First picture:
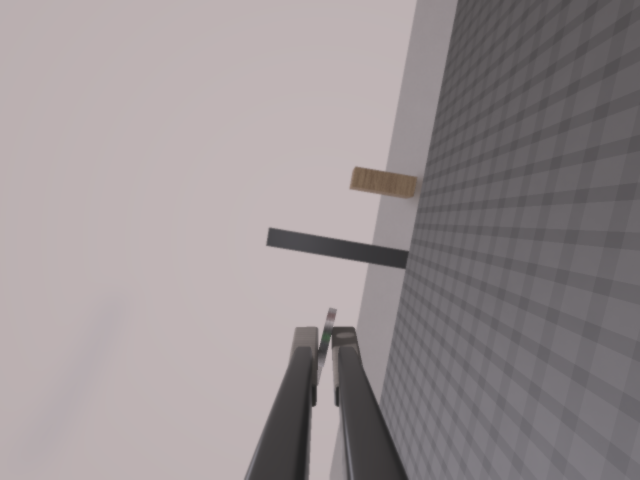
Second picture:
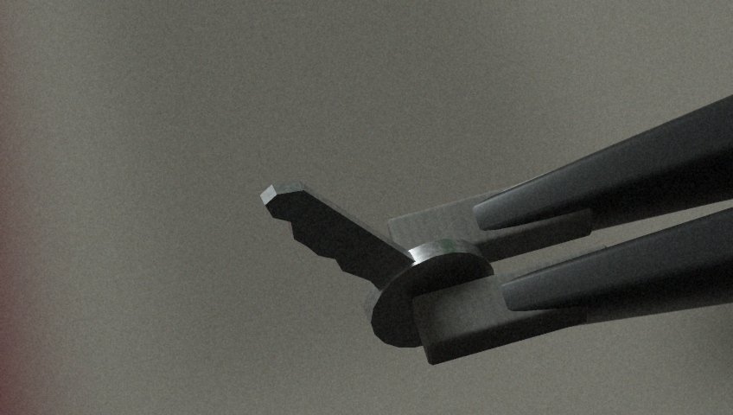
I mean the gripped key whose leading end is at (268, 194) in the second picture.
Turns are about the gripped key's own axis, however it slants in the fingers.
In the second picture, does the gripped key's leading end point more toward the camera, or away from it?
toward
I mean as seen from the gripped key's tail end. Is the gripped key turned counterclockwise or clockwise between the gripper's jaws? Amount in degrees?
clockwise, 13°
